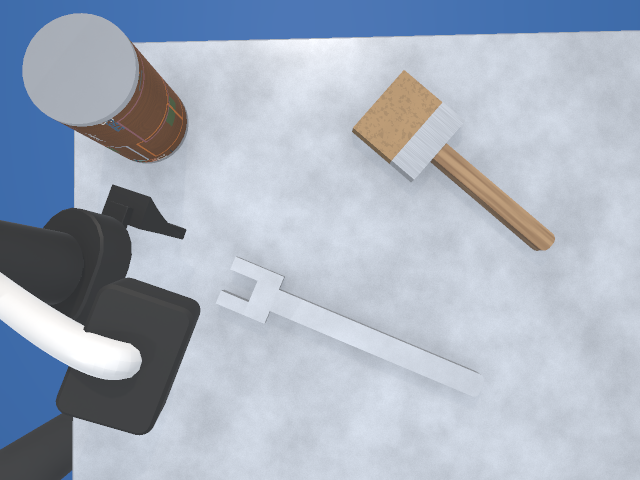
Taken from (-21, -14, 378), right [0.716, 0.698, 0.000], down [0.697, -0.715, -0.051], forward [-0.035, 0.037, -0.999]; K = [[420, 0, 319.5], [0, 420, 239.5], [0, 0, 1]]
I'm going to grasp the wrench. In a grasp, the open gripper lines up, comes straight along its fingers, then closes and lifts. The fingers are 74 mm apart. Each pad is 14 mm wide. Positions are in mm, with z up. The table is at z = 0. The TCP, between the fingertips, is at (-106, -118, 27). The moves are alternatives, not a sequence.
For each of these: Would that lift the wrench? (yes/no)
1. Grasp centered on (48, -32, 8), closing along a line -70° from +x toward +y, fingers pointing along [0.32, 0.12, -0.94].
yes
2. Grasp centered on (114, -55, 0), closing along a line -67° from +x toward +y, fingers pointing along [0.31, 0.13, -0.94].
no
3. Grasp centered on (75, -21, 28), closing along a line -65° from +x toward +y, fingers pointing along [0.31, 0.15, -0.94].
no
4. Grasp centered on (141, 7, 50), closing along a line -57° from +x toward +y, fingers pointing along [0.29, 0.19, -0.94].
no
